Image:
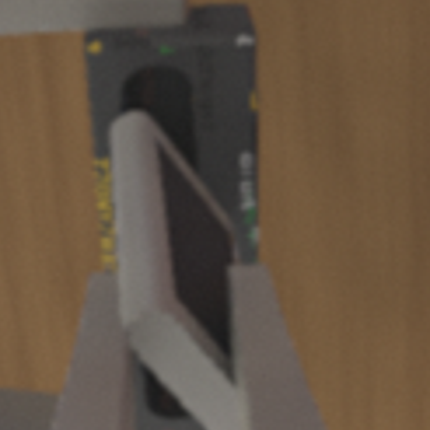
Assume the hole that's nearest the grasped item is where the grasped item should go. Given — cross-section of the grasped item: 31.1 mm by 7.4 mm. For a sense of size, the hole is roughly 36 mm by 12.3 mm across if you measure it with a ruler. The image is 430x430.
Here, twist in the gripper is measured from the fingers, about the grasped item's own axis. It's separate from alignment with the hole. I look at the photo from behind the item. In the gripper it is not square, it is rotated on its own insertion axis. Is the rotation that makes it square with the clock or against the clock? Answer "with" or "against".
with

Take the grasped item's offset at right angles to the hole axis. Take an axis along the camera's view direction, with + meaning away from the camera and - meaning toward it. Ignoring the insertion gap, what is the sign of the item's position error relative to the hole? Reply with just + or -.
+

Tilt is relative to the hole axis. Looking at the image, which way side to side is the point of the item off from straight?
Left

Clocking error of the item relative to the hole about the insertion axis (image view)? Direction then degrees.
CCW 30 deg

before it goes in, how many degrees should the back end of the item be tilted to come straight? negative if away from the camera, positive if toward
+8°

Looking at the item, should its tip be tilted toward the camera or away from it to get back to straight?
away

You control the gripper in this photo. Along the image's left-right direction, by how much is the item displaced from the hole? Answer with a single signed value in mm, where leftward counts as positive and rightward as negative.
-2 mm

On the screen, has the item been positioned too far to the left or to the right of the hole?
It has been positioned too far to the right.

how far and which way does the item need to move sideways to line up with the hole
2 mm left
